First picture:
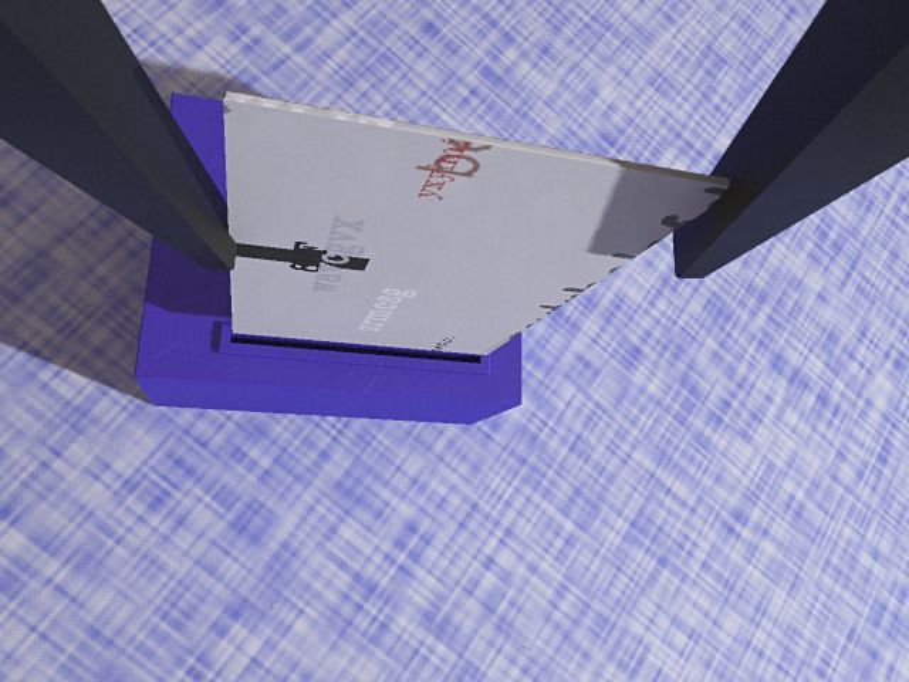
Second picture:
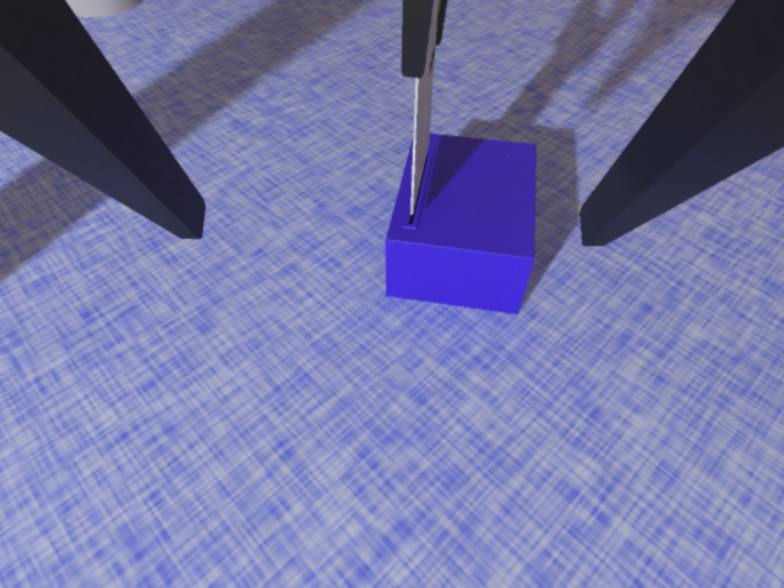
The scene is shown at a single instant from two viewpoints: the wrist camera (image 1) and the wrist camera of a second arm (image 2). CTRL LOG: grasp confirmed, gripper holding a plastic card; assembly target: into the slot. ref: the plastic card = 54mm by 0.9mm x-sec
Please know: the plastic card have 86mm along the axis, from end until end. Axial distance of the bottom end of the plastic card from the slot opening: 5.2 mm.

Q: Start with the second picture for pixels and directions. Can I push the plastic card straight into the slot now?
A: Yes. It's lined up and straight, so slide it straight in.
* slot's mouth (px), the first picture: [361, 349]
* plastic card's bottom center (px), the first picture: [365, 342]
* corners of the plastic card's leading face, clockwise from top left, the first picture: [240, 329], [480, 350], [480, 354], [239, 333]
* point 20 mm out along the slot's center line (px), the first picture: [378, 326]
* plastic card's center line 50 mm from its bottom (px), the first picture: [422, 264]
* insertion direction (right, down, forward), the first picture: [-0.28, 0.23, 0.93]
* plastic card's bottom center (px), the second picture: [420, 176]
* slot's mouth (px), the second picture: [419, 185]
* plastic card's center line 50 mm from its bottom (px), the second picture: [425, 76]
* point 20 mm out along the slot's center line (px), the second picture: [421, 150]
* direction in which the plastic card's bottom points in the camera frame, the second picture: [0.00, 0.64, 0.77]
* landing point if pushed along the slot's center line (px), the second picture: [420, 185]
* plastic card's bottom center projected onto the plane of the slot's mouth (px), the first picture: [361, 348]
